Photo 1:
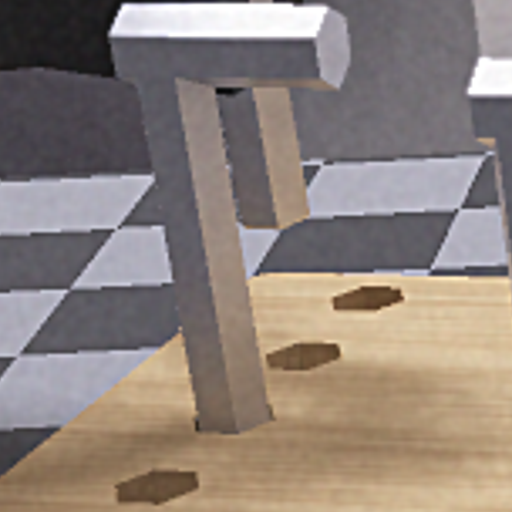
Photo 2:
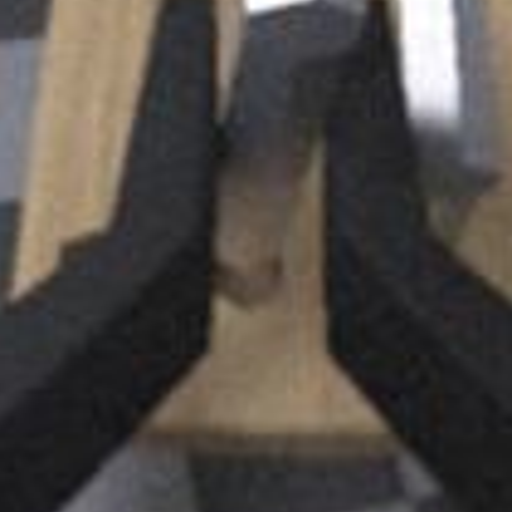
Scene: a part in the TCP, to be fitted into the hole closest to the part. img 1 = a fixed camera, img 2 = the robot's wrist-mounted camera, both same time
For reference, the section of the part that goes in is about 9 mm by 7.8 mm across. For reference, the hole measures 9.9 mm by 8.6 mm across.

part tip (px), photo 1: (275, 217)
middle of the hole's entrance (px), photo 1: (303, 356)
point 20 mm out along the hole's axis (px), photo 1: (277, 195)
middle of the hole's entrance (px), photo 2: (246, 274)
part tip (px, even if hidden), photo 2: (245, 236)
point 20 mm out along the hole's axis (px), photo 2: (244, 222)
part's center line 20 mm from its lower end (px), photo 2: (261, 165)
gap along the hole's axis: 17 mm
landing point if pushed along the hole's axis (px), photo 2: (247, 279)
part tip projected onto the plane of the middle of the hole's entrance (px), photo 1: (297, 356)
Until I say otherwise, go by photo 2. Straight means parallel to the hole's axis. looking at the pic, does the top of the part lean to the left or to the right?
right
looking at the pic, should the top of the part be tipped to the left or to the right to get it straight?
left
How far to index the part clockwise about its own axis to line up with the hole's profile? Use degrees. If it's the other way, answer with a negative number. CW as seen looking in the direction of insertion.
0
